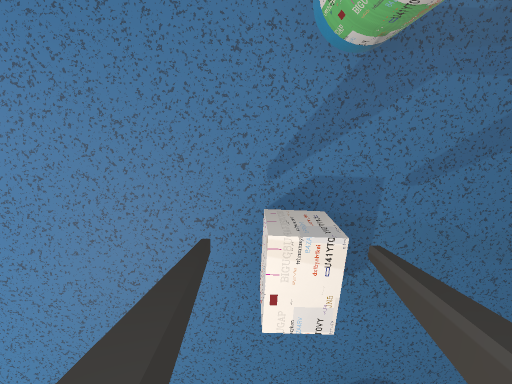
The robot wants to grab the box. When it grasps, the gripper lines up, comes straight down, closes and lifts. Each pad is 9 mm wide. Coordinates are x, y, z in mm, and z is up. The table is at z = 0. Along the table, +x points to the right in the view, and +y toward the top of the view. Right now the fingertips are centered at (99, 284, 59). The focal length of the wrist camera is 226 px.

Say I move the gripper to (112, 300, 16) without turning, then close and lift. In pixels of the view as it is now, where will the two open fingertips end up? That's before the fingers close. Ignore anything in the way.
(235, 200) and (359, 205)

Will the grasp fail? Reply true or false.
true

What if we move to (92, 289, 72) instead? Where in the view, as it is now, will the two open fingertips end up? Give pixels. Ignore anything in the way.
(192, 248) and (367, 254)

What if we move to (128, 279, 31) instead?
(256, 233) and (386, 238)
